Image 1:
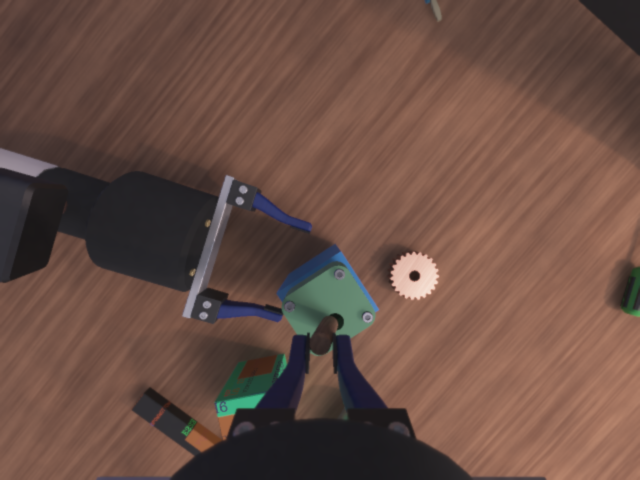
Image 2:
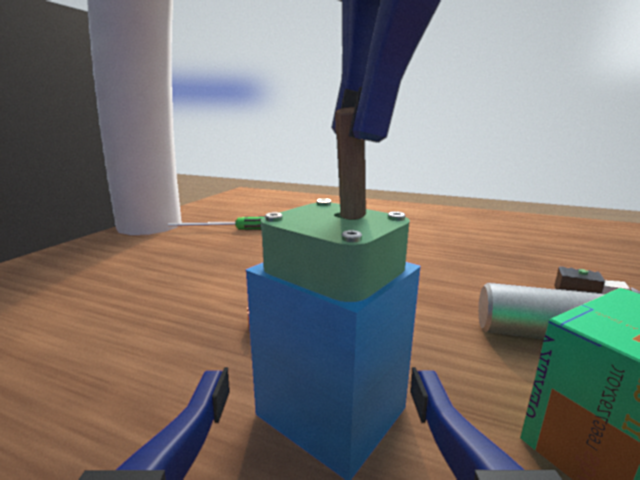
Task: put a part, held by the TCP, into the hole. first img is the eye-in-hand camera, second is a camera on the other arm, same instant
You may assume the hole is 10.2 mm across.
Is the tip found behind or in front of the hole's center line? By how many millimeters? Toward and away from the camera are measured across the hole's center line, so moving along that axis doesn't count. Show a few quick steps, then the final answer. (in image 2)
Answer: Image 2: tip at (353, 214), hole at (347, 215)
Image 1: tip at (329, 324), hole at (335, 321)
Let g be the gap along the axis, d the offset away from image 2's camera, and s the offset to the right in image 2
s ≈ 2.2 mm
In image 2 it looks 0.3 mm out along the axis: 0.96 g + 0.27 d = 0.3
In image 1 it looks -3.4 mm across the axis (right is positive): 0.85 d - 0.52 s = -3.4
Solving: g = 1.1 mm, d = -2.7 mm
So: in front, 2.7 mm
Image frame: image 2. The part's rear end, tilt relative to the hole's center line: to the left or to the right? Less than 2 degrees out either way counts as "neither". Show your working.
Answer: Tip at (353, 214)
30 mm back along its center line: (350, 131)
If it were straight, that would be at (356, 128)
The difference has a component of 5.8 px to the left
At about 3.03 px/mm, that's 5.8 / 3.03 = 1.9 mm
Its rear end leans asin(1.9 / 30) = 4° that way, so its tip points to the right
So: left
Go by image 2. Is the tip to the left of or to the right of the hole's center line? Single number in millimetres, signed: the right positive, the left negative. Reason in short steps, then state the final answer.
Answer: Tip at (353, 214), hole at (347, 215)
Gap along the axis ≈ 1.0 mm
Pushed straight in, it lands at (353, 217)
Its miss has a component of 5.9 px to the right
Scale that way ≈ 2.71 px/mm
Offset = 5.9 / 2.71 = 2.2 mm
So: +2.2
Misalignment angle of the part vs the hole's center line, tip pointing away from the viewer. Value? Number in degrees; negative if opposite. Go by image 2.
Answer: +11
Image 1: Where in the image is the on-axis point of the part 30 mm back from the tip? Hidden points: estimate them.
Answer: (321, 339)
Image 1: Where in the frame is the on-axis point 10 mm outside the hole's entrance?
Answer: (336, 328)
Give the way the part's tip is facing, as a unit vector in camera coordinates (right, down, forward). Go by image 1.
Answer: [0.14, 0.08, 0.99]
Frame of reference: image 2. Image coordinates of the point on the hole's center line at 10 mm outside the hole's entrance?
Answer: (348, 188)
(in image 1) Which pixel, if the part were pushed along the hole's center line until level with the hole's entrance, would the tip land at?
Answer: (329, 323)
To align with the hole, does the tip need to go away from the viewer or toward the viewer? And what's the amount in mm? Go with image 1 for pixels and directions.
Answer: toward, 0.6 mm
